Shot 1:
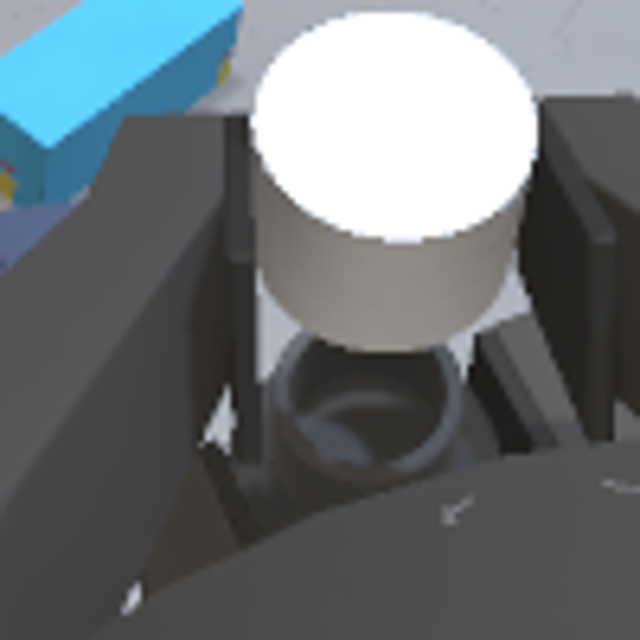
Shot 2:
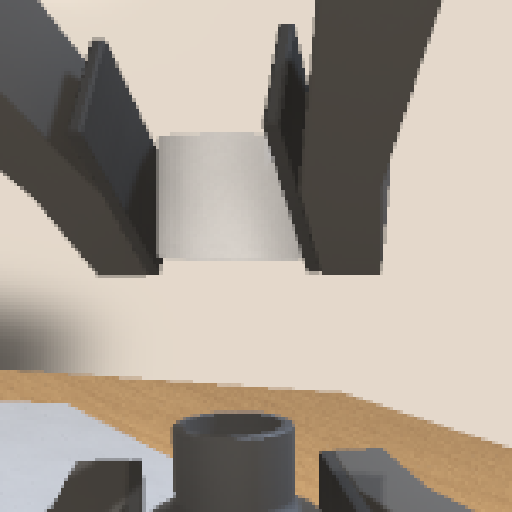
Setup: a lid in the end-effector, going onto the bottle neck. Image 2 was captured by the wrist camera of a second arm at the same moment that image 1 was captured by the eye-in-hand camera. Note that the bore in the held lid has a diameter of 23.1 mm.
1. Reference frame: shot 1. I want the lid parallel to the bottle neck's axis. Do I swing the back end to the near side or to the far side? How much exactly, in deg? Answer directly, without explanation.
1° to the near side
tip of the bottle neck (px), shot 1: (368, 390)
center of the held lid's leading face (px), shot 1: (382, 239)
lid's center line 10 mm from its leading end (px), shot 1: (388, 181)
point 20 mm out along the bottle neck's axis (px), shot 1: (374, 296)
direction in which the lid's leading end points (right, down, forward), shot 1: [-0.07, 0.66, 0.75]
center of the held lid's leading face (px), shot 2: (234, 257)
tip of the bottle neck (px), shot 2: (232, 423)
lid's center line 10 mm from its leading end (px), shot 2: (234, 198)
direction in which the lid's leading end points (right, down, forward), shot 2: [-0.01, 0.98, 0.20]
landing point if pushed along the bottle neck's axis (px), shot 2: (237, 422)
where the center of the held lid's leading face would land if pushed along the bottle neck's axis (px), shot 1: (372, 381)
